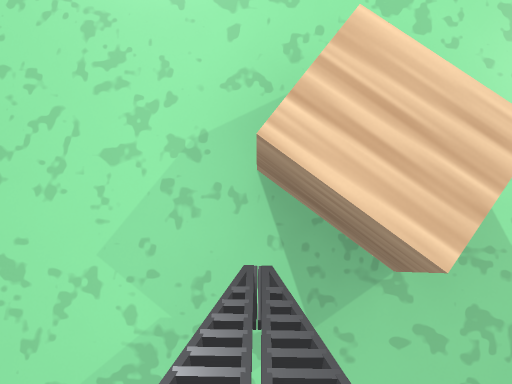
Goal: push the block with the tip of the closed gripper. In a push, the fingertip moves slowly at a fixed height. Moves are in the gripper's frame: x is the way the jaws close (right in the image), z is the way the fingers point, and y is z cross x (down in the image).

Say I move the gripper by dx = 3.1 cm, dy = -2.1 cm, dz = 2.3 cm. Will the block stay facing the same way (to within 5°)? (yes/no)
yes

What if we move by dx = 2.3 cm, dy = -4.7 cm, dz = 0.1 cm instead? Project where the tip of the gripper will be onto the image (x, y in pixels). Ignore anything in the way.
(365, 122)

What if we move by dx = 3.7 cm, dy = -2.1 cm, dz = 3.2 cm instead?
(375, 151)

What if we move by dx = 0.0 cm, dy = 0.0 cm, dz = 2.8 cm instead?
(258, 208)
